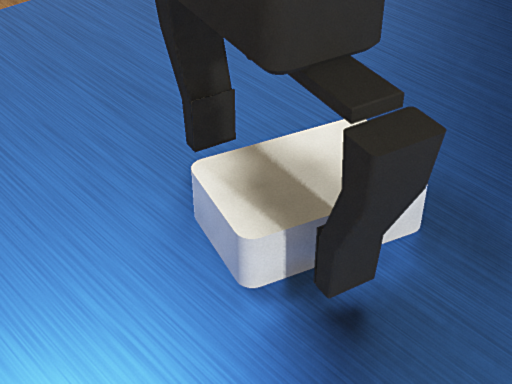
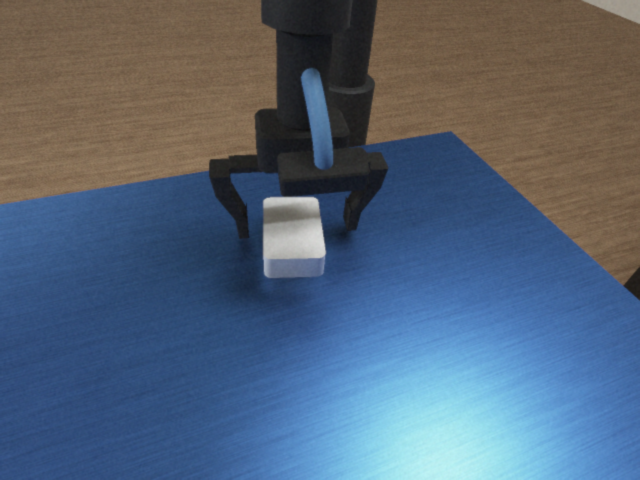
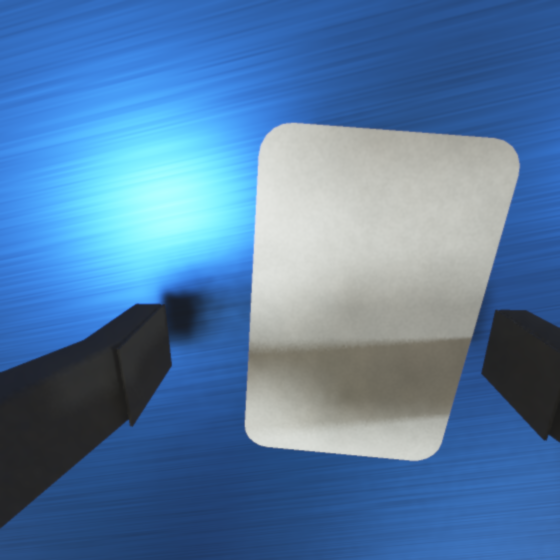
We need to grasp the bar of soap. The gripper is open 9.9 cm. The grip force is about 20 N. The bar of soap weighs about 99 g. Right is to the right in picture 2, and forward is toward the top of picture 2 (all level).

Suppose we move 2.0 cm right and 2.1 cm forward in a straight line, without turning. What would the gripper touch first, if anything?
The bar of soap
